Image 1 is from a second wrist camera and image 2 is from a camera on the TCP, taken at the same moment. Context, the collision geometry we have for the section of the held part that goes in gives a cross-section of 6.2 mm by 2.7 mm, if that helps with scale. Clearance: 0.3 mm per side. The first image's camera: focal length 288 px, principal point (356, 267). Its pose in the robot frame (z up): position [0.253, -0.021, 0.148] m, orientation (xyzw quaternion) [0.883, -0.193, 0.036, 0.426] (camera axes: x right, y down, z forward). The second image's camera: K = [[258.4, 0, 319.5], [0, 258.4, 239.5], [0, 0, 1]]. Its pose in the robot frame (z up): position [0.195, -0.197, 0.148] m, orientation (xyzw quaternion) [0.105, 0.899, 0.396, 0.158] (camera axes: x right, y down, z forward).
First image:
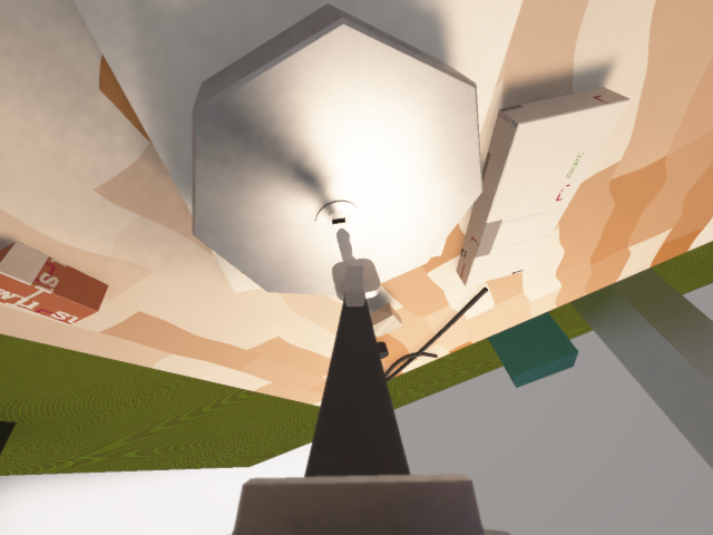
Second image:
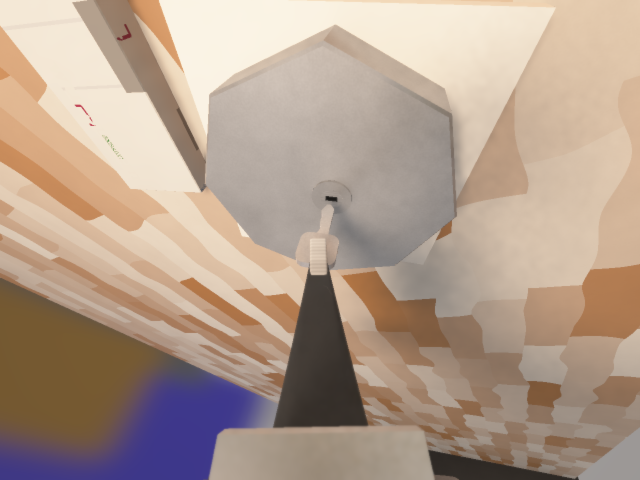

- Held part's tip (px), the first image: (341, 230)
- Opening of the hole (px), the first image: (338, 221)
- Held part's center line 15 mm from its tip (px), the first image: (348, 252)
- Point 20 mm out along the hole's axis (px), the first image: (347, 249)
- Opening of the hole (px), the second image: (331, 198)
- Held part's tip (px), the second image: (329, 206)
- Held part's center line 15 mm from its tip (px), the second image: (323, 226)
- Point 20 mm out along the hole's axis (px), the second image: (324, 224)
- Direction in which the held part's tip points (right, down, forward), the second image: [0.20, -0.74, 0.64]
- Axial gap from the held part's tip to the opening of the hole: 6.7 mm
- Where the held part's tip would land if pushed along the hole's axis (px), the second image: (331, 198)
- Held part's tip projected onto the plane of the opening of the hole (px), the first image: (338, 221)
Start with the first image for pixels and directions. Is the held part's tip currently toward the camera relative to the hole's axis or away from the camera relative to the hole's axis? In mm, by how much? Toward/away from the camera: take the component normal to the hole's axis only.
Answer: 0.3 mm away
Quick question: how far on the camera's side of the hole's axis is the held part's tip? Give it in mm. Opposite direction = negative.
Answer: -0.3
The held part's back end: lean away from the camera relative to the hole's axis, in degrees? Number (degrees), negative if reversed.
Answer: 0
